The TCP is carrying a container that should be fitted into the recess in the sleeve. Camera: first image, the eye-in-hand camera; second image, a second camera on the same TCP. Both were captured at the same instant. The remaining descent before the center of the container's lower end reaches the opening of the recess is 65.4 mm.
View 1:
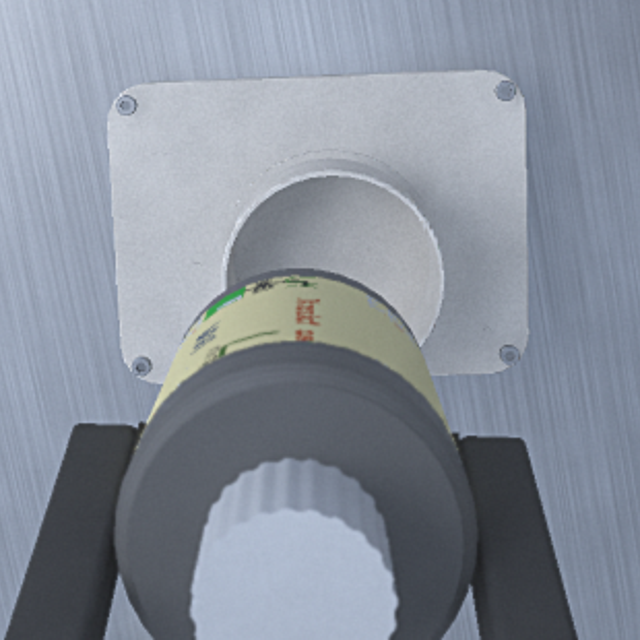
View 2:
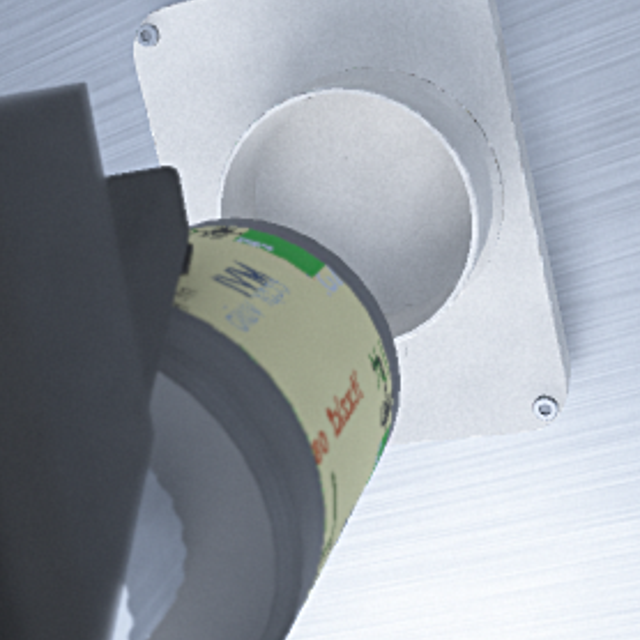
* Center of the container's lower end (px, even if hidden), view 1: (299, 390)
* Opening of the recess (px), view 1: (333, 281)
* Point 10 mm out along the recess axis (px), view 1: (334, 292)
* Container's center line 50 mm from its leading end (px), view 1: (295, 545)
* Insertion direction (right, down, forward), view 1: [0.02, -0.11, 0.99]
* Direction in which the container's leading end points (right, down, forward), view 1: [0.02, -0.11, 0.99]
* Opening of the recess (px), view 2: (341, 222)
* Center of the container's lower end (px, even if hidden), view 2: (250, 365)
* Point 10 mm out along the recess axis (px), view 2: (328, 232)
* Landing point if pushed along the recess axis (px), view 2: (358, 256)
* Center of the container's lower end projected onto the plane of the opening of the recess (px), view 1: (302, 290)
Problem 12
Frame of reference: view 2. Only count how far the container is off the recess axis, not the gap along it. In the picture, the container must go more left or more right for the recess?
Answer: More left
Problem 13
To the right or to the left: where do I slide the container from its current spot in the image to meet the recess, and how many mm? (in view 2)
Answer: To the left, 3.6 mm
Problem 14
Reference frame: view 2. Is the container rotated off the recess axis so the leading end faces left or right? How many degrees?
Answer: 0 degrees
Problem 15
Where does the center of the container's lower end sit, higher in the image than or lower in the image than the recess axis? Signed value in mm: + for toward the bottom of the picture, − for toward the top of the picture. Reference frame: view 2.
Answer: 6.8
